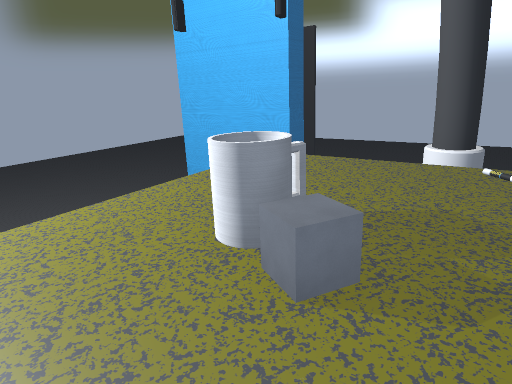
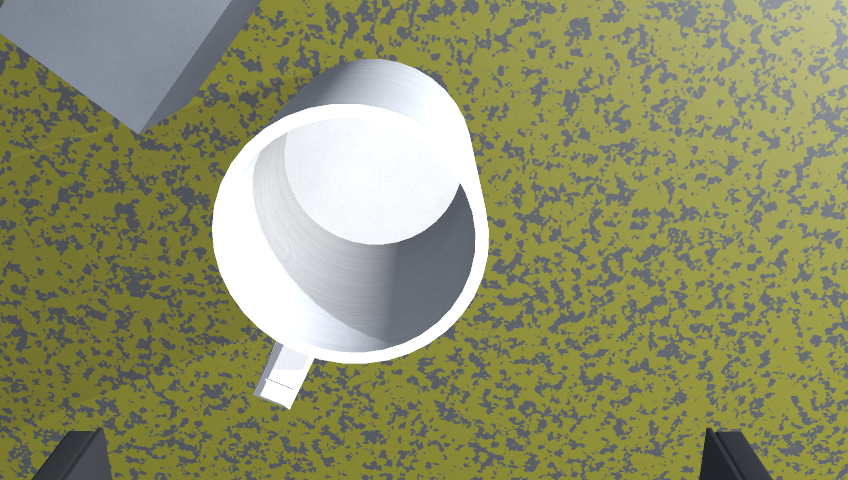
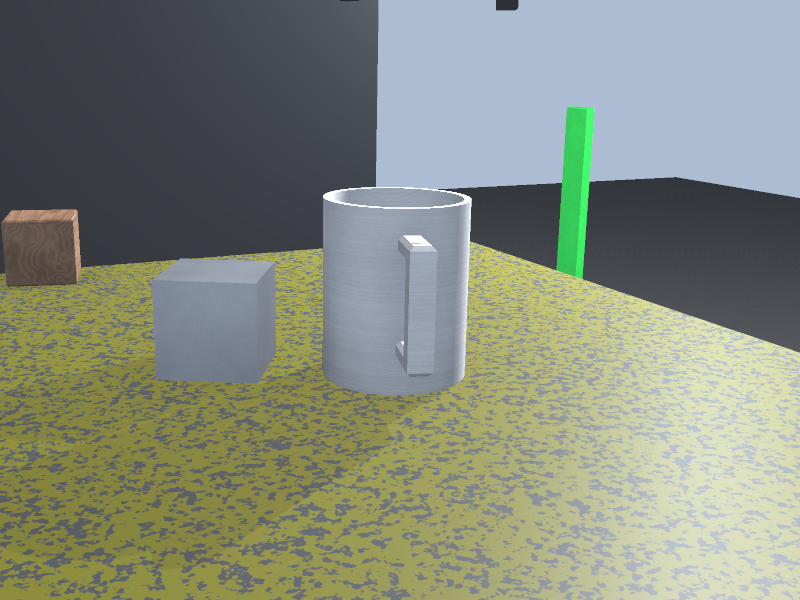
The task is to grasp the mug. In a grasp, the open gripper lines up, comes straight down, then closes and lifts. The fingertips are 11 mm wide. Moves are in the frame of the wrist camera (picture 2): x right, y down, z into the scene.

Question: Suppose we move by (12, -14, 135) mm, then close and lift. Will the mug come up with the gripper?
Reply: No.
